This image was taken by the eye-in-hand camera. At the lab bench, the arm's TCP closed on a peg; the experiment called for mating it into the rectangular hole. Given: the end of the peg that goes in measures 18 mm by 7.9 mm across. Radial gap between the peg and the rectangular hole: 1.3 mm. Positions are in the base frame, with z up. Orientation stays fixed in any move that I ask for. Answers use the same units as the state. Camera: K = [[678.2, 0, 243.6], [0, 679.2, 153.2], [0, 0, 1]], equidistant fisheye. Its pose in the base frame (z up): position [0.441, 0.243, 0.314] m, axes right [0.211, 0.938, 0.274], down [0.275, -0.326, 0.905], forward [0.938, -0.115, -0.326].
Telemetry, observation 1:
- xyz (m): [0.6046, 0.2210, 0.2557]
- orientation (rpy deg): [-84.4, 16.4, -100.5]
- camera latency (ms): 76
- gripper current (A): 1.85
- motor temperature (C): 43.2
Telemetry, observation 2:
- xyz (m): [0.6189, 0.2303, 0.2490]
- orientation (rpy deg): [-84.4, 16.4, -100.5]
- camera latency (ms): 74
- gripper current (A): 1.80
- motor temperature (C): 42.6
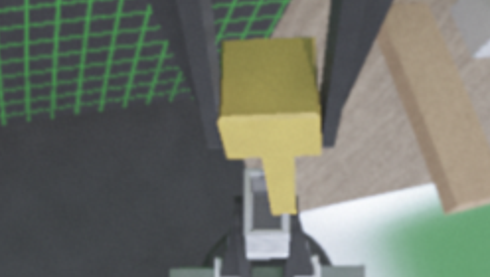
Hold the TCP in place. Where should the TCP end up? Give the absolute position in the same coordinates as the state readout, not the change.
[0.6189, 0.2303, 0.2490]

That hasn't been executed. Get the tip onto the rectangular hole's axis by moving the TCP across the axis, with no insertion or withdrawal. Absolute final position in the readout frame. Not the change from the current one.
[0.6177, 0.2244, 0.2480]

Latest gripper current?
1.80 A

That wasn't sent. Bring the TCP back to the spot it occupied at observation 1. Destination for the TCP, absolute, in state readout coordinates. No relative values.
[0.6046, 0.2210, 0.2557]
